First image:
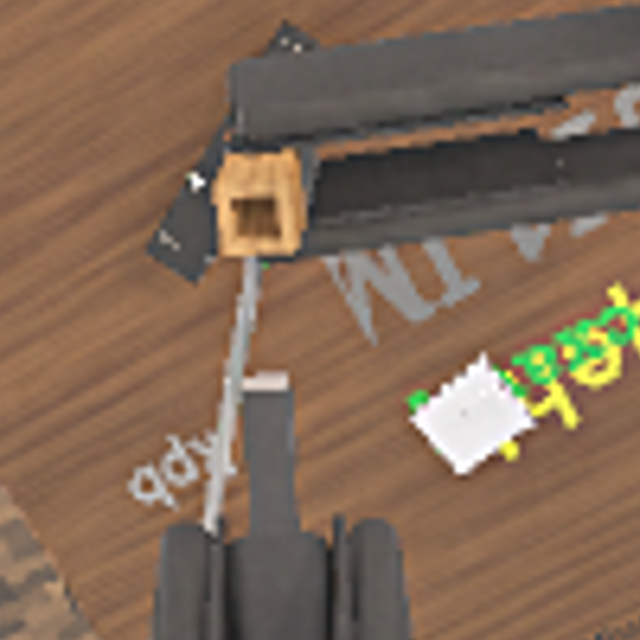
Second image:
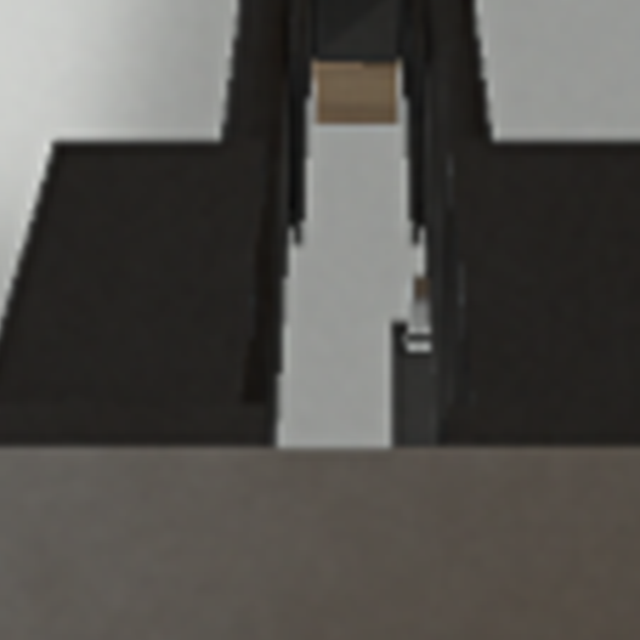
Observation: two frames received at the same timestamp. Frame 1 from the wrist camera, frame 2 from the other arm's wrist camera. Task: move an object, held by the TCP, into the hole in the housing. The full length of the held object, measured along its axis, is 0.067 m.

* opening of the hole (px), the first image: (255, 218)
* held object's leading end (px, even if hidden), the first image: (266, 391)
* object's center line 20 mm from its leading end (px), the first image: (272, 480)
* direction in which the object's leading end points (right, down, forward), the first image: [-0.02, -0.54, 0.84]
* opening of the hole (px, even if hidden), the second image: (357, 94)
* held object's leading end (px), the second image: (429, 286)
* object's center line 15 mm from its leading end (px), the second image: (421, 385)
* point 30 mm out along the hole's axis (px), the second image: (358, 283)
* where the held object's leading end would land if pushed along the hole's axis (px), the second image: (435, 120)
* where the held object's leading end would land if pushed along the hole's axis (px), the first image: (294, 281)
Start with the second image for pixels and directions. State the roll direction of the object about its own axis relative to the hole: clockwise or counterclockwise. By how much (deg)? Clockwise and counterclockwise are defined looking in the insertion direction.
Unclear from this view: somewhere between 25 degrees clockwise and 13 degrees counterclockwise. I'd look again from closer, or from another side.
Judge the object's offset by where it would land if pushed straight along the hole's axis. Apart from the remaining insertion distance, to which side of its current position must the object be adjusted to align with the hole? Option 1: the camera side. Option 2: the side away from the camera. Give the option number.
2
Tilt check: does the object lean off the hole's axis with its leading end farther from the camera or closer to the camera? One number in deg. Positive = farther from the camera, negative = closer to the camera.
9
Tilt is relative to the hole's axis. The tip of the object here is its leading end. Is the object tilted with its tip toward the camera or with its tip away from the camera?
It's tilted 9° with its tip away from the camera.
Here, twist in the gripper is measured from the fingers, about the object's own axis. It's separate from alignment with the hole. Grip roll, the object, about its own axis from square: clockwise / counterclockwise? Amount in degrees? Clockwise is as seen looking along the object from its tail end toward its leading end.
Hard to tell from this view: probably between 13 degrees clockwise and 24 degrees counterclockwise. I'd look again from closer, or from another side.
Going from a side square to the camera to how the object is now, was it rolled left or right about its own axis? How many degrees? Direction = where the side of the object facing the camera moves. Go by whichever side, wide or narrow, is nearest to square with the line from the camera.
Can't tell exactly from this view: probably between 15 degrees left and 28 degrees right. A closer look or another angle would help.
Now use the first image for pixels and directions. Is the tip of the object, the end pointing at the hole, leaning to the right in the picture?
No
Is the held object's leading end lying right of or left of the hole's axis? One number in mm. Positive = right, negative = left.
6.3
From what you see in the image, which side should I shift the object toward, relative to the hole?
The left
